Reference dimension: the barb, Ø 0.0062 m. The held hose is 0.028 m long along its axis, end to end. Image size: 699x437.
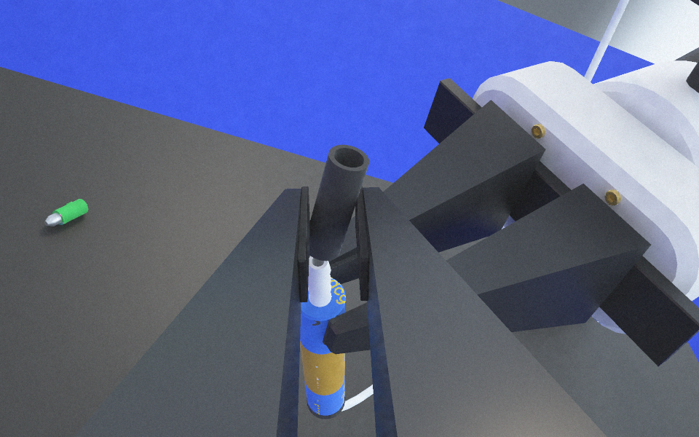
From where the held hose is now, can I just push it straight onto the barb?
Not yet. Swing the held hose's tail end 14° left and 11° closer to the camera, pivoting on its leading end. Shift the held hose 1.1 mm left. Then slide it straight on.
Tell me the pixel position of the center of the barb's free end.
[318, 261]
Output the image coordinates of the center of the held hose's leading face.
[321, 248]
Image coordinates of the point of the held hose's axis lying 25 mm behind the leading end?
[346, 167]
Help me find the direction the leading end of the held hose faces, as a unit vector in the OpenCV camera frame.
[-0.23, 0.72, 0.65]
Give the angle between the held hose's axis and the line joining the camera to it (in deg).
46°
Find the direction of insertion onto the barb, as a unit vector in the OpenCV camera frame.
[-0.01, 0.58, 0.81]
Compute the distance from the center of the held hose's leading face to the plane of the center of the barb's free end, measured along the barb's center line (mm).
6.5 mm
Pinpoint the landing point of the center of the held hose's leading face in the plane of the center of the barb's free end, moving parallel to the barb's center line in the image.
[322, 262]
